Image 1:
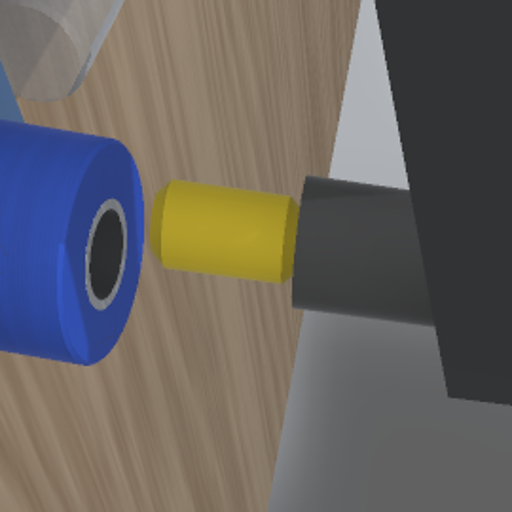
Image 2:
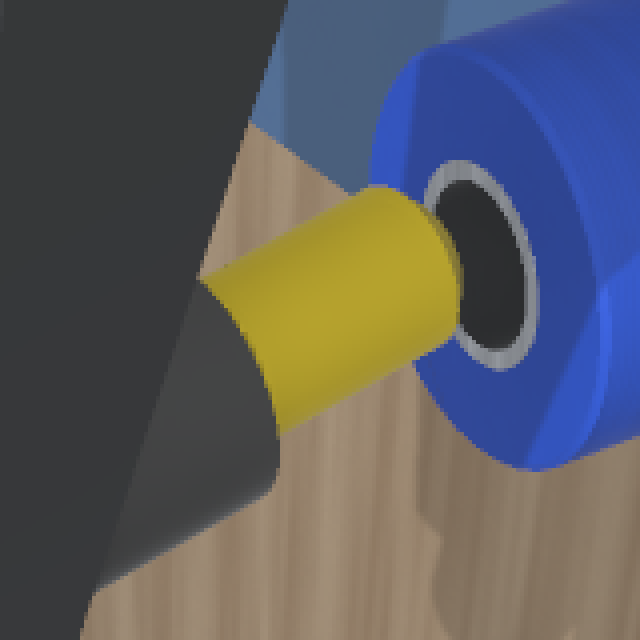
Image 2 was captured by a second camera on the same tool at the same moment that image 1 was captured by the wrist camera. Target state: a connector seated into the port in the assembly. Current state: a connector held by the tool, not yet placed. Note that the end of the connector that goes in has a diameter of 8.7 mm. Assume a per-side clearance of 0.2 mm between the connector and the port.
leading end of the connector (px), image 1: (156, 222)
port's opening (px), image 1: (106, 254)
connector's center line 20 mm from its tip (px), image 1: (360, 250)
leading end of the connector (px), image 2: (423, 255)
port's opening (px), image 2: (478, 265)
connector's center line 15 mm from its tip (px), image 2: (182, 389)
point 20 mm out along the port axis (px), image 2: (139, 386)
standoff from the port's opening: 5 mm
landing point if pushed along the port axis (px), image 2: (507, 226)
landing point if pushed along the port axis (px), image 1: (106, 213)

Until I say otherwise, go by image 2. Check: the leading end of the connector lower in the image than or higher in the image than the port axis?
higher

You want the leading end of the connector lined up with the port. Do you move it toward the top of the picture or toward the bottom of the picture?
down

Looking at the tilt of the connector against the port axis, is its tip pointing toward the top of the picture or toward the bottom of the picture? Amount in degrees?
up, 8°

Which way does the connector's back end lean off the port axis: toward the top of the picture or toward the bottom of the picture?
down

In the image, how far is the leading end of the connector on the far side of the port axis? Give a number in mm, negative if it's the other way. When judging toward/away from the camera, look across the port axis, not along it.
-4

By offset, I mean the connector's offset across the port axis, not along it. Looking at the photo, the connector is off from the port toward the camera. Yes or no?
Yes

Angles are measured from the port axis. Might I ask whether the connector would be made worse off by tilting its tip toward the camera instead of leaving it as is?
No

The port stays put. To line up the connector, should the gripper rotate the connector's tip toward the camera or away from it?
Rotate the tip 2° toward the camera.
